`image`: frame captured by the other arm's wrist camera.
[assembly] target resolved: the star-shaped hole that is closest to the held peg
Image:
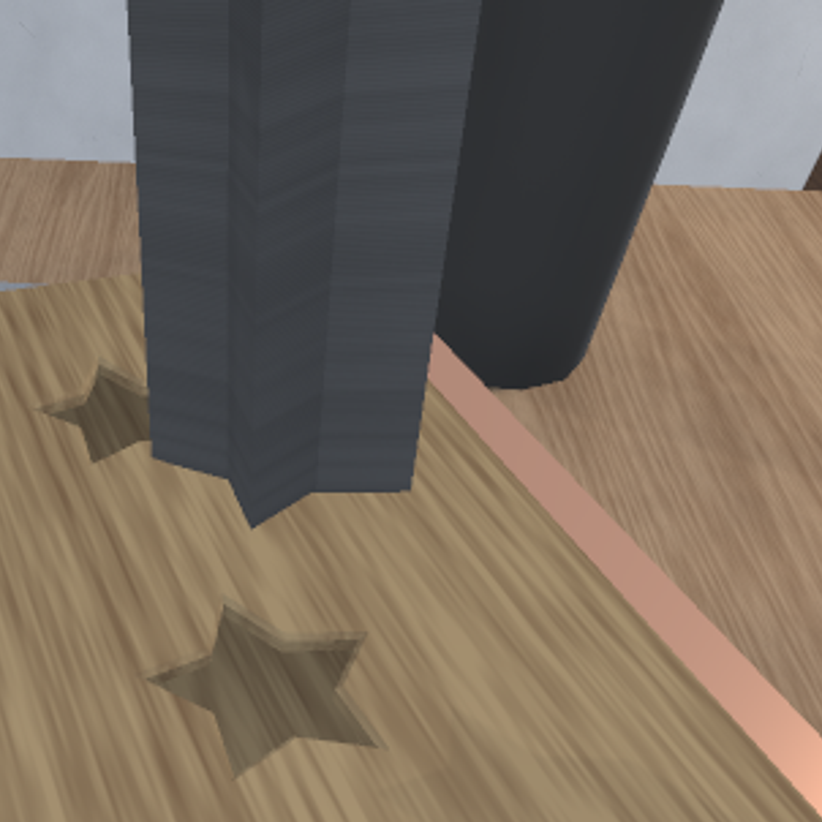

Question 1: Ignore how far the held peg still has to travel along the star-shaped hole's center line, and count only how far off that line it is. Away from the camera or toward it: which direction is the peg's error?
Away from the camera.
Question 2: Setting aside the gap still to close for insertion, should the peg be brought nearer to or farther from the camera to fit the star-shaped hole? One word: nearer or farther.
nearer
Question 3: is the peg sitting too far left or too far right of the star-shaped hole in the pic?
too far left
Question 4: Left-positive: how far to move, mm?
-4.0 mm
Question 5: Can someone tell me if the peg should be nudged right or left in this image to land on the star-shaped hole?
It should be nudged right.
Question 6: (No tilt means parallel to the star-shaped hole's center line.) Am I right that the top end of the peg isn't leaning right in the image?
Yes
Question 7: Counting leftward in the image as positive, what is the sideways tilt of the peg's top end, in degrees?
6.7°
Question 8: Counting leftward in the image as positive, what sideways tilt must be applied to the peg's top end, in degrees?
-6.7°
